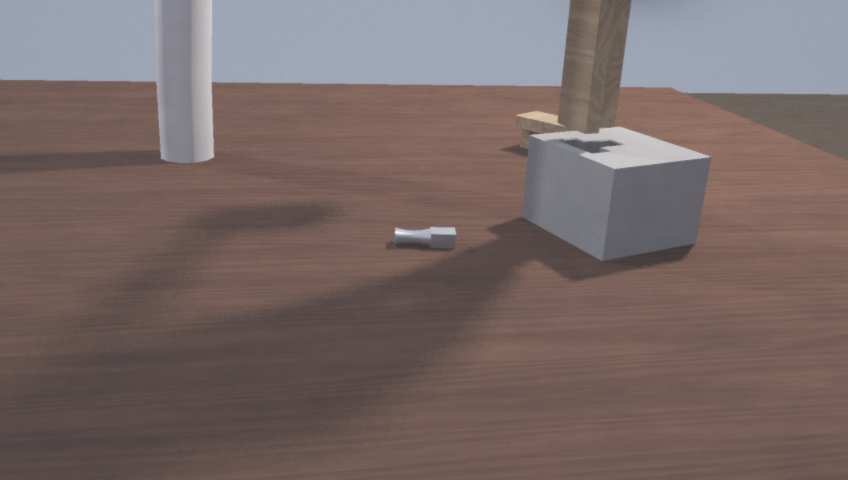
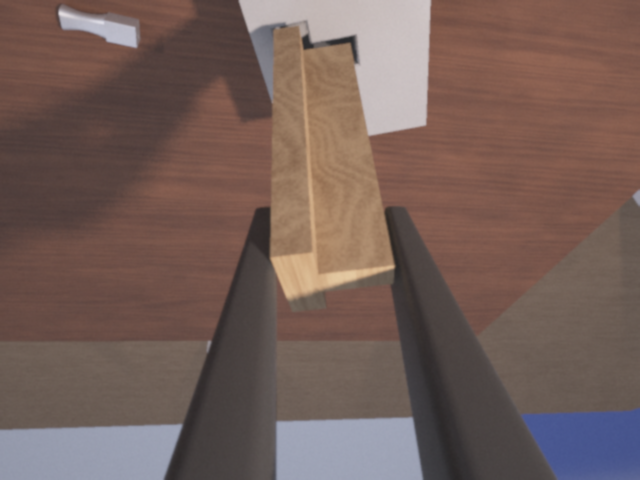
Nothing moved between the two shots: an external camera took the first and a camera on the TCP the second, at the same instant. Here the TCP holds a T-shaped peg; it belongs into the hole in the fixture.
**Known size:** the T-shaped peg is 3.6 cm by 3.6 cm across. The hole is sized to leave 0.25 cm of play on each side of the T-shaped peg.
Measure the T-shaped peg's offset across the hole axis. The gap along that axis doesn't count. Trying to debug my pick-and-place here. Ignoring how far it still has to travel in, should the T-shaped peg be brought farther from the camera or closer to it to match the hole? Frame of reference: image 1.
Closer

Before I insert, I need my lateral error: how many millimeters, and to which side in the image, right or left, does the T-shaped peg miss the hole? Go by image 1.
5.3 mm, left

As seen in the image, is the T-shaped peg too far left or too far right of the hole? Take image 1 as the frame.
Too far left

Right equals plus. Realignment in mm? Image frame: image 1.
5.3 mm
